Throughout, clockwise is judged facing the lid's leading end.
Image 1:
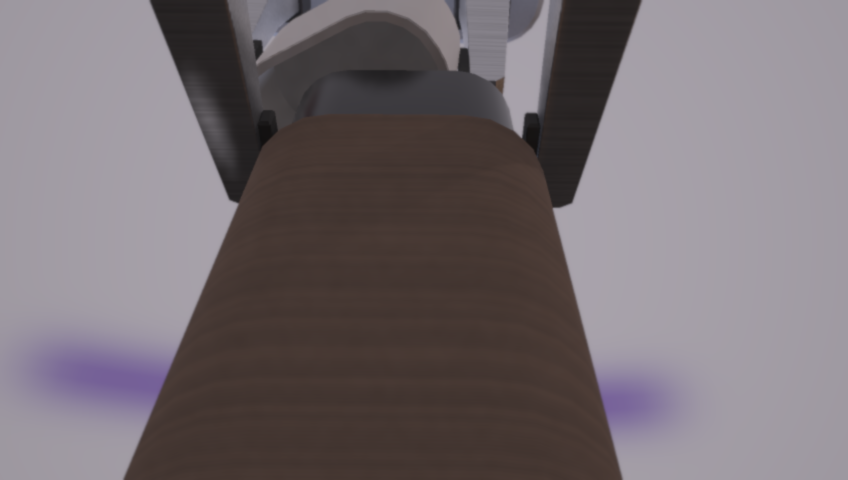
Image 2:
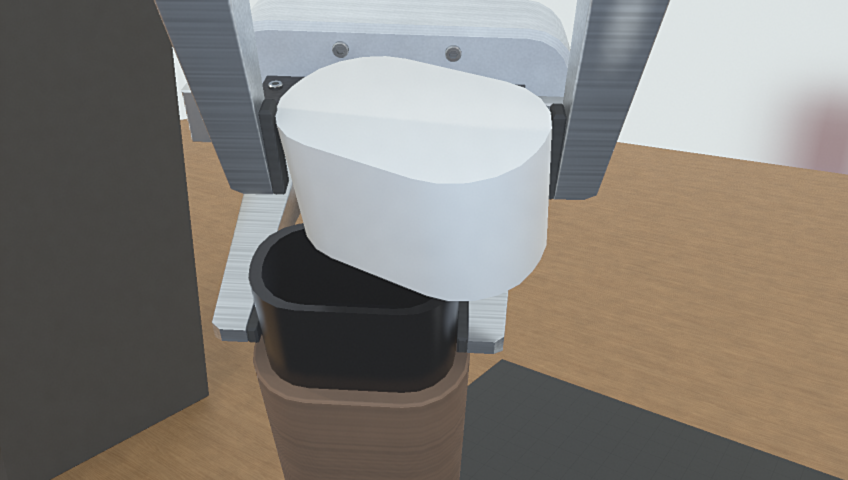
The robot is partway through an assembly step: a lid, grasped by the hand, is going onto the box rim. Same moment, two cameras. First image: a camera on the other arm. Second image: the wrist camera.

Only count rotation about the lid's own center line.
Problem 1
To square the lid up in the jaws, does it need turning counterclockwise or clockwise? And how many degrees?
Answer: Clockwise, 30°
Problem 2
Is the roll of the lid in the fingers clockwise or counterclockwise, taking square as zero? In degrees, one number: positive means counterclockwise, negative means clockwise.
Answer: 30
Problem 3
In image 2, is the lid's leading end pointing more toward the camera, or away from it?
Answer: Away
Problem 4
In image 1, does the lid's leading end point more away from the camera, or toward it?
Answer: Toward
